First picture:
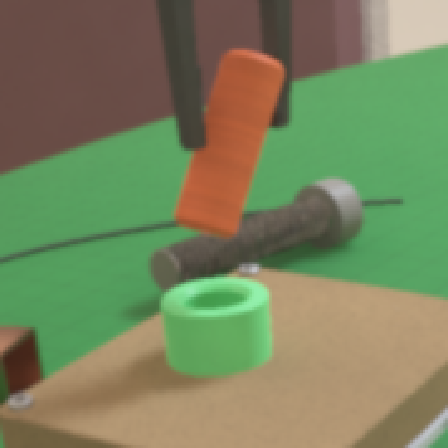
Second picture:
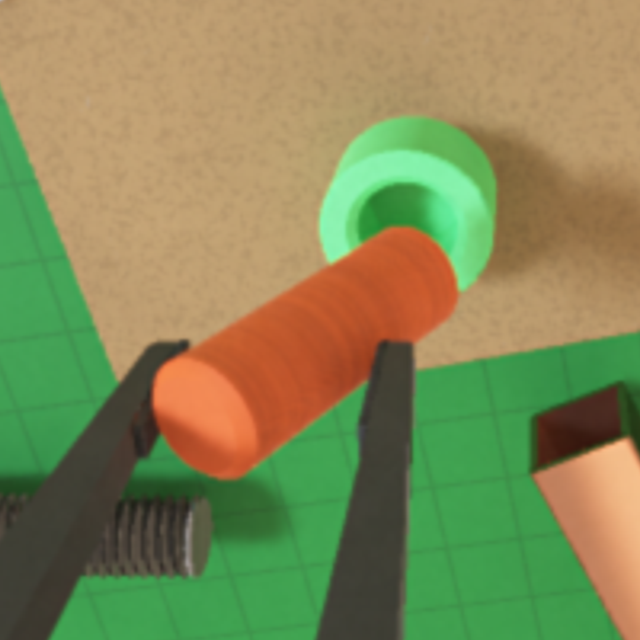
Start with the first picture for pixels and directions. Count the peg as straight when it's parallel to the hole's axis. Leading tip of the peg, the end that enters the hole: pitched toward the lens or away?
Toward the lens
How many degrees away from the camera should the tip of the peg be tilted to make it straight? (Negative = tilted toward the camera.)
20°
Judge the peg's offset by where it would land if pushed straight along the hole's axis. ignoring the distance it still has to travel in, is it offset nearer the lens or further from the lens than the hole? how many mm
nearer the lens, 3.9 mm
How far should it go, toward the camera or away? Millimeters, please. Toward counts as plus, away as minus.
-3.9 mm
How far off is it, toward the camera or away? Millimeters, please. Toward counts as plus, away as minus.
+3.9 mm
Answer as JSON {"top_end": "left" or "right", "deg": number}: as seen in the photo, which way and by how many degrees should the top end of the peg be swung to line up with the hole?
{"top_end": "left", "deg": 21}
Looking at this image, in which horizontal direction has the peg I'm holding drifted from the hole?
To the left.
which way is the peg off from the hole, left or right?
left
